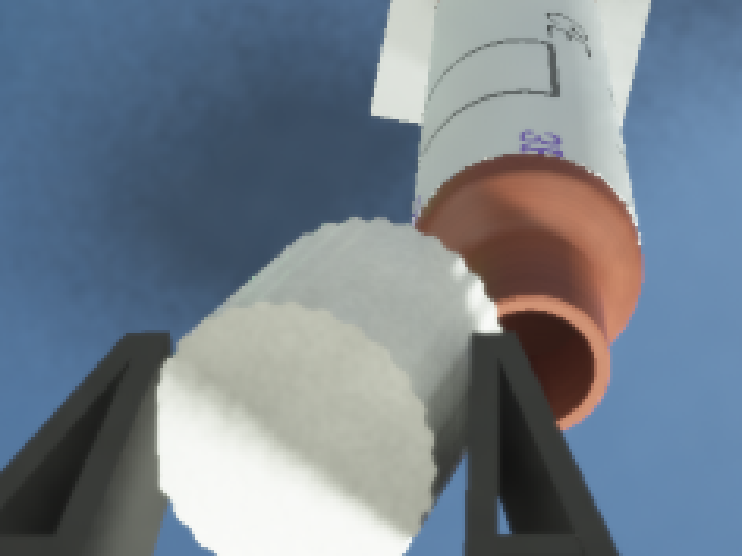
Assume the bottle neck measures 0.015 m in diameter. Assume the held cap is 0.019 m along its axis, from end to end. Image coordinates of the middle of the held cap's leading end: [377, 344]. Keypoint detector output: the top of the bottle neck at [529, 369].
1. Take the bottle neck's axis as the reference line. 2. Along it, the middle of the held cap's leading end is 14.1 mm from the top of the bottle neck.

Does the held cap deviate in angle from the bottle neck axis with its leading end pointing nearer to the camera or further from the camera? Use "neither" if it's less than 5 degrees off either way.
further

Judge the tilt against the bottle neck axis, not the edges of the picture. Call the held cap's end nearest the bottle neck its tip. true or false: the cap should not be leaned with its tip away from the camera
true

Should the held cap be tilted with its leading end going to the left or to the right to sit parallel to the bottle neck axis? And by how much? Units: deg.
left, 15 degrees

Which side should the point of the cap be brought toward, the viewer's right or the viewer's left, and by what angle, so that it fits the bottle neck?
The viewer's left, 15°

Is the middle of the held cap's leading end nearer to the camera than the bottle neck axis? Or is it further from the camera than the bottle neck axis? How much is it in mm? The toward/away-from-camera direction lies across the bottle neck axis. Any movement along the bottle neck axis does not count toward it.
nearer, 10.8 mm

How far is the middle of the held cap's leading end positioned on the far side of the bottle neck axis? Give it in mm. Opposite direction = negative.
-10.8

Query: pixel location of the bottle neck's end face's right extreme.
[610, 371]

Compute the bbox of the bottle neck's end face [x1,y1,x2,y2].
[447, 296, 610, 439]

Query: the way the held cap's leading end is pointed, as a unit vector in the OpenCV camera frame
[0.24, -0.14, 0.96]

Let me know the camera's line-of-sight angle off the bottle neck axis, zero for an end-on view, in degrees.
32 degrees

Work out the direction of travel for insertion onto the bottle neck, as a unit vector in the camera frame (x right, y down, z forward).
[-0.02, -0.30, 0.95]

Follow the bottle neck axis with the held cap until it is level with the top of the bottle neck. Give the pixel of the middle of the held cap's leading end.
[388, 258]

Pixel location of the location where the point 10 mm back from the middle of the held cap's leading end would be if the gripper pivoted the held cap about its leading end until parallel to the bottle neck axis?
[367, 416]

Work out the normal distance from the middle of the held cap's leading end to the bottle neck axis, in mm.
17.0 mm
